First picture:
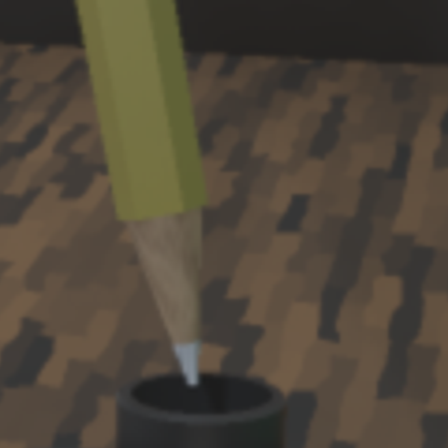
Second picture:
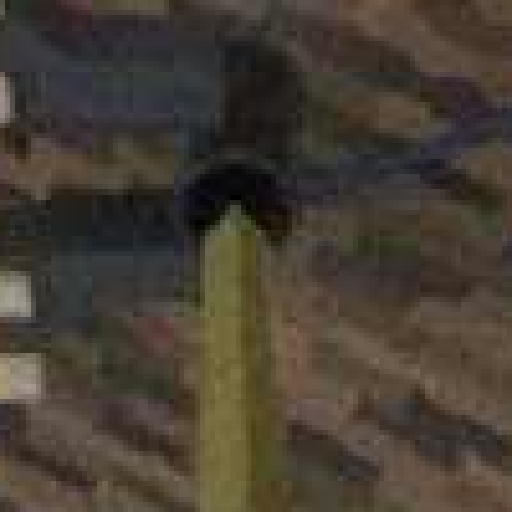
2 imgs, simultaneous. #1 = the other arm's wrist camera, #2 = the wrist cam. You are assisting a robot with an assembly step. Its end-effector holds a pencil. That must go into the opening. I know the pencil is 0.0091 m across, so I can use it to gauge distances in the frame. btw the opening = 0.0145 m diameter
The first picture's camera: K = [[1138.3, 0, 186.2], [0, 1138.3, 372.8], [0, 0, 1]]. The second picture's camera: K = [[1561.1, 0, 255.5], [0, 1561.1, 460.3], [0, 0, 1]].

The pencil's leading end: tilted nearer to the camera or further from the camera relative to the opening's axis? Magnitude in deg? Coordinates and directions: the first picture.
nearer, 2°

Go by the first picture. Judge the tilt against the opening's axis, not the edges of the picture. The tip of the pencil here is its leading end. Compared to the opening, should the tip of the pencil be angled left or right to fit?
Left.

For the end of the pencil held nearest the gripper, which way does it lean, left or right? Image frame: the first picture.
left
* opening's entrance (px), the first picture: (201, 392)
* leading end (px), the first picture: (193, 383)
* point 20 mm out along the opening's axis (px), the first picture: (205, 196)
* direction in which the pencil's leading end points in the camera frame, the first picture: [0.17, 0.96, 0.23]
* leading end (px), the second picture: (235, 209)
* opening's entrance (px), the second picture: (235, 211)
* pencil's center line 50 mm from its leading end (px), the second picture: (239, 351)
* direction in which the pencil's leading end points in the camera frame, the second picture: [-0.02, -0.45, 0.89]
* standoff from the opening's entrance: 1.0 mm
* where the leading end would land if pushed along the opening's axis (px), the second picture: (235, 205)
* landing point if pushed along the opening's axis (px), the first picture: (193, 392)
